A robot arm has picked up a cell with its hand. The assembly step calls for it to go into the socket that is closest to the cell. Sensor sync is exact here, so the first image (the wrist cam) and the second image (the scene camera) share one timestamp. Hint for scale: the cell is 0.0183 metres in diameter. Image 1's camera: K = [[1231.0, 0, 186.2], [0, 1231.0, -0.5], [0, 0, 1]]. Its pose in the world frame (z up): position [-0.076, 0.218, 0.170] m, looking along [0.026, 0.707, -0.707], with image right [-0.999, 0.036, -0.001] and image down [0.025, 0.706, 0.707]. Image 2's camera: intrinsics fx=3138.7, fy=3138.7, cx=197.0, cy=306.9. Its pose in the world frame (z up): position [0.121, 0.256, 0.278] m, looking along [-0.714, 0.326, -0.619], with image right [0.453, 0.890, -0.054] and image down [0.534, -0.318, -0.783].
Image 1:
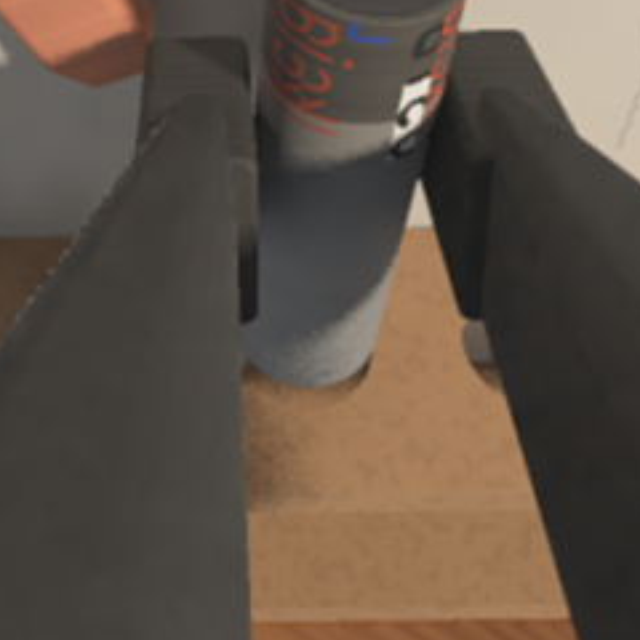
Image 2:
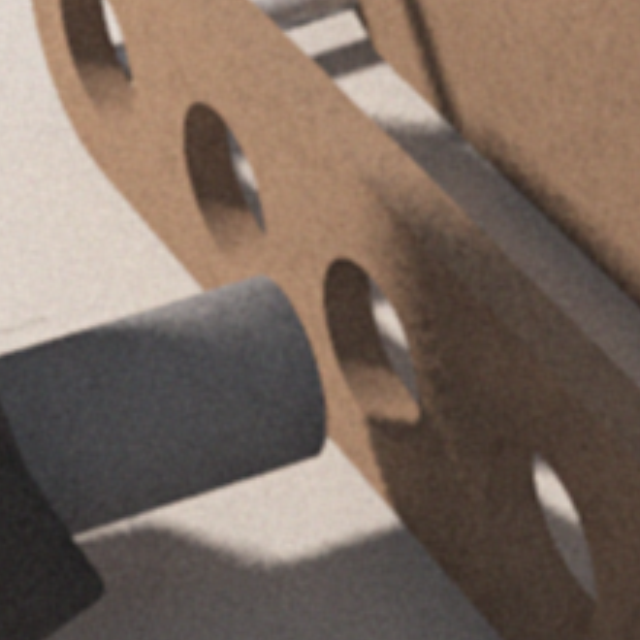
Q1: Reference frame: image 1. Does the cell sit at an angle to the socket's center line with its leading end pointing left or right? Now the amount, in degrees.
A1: left, 4°
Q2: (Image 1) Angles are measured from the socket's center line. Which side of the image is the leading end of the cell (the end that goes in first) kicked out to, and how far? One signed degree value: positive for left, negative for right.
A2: 4°
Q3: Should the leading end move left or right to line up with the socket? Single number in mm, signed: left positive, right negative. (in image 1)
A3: 0.3
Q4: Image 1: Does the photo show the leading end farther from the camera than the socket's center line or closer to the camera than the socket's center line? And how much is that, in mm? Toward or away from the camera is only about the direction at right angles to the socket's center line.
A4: closer, 1.5 mm
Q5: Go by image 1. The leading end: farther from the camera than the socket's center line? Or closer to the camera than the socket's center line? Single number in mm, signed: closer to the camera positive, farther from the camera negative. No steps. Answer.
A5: 1.5
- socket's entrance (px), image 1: [301, 345]
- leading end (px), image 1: [304, 321]
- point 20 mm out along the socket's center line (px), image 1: [306, 262]
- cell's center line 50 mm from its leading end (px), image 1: [352, 60]
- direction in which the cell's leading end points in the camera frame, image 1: [-0.03, 0.70, 0.71]
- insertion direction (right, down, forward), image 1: [0.04, 0.71, 0.71]
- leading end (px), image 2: [289, 365]
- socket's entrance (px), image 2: [369, 349]
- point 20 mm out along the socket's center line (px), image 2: [185, 417]
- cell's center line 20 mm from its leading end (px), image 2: [95, 427]
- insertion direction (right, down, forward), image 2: [0.89, -0.32, 0.33]
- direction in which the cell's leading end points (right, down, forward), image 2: [0.92, -0.28, 0.28]
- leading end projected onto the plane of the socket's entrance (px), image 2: [369, 336]
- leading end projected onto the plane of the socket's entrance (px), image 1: [302, 355]
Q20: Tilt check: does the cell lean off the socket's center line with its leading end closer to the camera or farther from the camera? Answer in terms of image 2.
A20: closer
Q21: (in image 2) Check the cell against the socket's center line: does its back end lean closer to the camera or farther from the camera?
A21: farther
